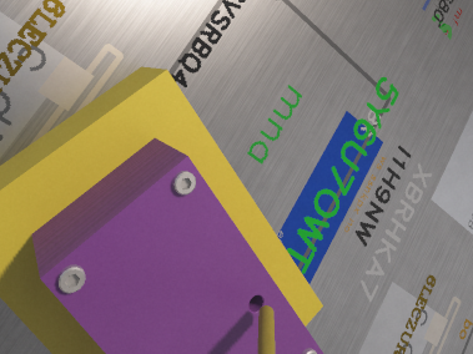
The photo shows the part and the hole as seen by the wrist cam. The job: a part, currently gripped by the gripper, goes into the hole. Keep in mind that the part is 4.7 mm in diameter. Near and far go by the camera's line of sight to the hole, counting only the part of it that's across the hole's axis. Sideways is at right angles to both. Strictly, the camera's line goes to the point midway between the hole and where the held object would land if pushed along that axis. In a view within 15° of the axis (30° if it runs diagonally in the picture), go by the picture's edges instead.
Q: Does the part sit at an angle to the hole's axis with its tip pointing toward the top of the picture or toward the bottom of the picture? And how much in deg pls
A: 22 degrees up

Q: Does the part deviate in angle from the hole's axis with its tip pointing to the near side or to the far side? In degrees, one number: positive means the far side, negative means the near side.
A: 21

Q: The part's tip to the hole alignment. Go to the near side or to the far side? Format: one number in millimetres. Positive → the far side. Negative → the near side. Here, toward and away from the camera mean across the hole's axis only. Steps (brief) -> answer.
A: Tip at [266, 313], hole at [256, 304]
Gap along the axis ≈ 6.8 mm
Pushed straight in, it lands at [255, 302]
Its miss has a component of 1.7 px to the near side
Scale that way ≈ 2.55 px/mm
Offset = 1.7 / 2.55 = 0.7 mm
=> 0.7
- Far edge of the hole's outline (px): [261, 308]
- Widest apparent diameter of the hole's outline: 18 px
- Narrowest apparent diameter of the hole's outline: 13 px
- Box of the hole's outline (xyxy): [249, 295, 263, 312]
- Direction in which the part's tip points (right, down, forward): [0.05, -0.02, 1.00]
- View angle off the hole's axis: 40 degrees
